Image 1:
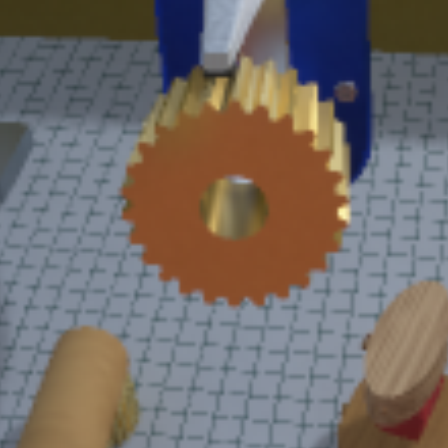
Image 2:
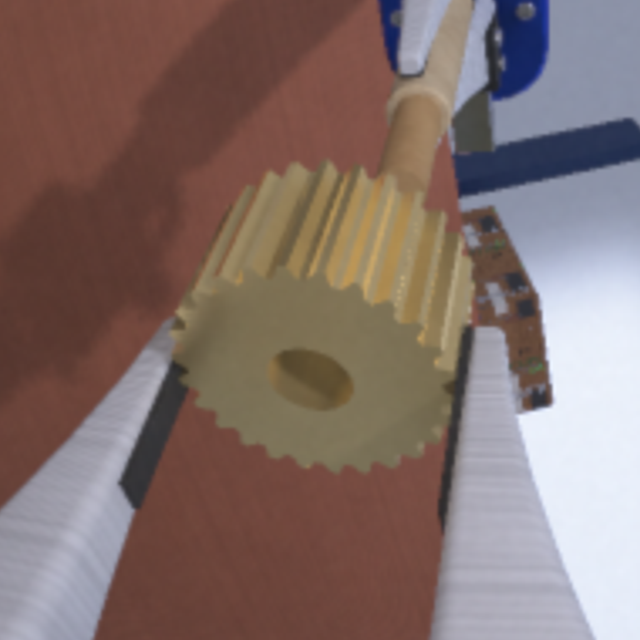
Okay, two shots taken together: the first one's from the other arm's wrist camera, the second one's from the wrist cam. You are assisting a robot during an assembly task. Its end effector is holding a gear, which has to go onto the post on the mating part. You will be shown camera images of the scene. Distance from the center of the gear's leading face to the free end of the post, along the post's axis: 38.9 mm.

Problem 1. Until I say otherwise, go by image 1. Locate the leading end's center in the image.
[234, 208]

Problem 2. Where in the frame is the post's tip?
[91, 358]

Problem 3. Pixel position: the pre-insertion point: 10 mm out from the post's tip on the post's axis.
[106, 314]

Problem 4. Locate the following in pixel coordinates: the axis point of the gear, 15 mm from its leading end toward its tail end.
[241, 168]

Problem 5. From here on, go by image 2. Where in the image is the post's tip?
[399, 192]

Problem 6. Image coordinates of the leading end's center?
[344, 269]

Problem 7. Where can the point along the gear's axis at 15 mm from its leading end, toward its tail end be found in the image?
[319, 348]

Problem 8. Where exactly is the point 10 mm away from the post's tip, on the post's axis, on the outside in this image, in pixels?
[391, 226]

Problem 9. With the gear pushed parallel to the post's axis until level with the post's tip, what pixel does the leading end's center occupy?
[387, 121]

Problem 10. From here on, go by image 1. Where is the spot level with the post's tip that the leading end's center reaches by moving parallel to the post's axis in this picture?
[204, 358]

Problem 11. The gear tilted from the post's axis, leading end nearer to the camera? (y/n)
Yes

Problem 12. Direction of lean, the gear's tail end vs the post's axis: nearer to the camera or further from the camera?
Further

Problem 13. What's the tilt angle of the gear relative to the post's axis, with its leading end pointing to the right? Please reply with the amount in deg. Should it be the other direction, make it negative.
0

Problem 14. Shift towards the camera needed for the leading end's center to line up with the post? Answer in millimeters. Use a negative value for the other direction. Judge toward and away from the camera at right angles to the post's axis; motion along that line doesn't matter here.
-4.6

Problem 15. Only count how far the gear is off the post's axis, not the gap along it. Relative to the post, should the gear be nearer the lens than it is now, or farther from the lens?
Farther

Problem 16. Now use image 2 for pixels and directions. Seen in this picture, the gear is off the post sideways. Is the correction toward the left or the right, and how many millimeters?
Toward the right, 5.1 mm

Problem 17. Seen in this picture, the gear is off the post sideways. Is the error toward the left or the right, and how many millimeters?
Toward the left, 5.1 mm
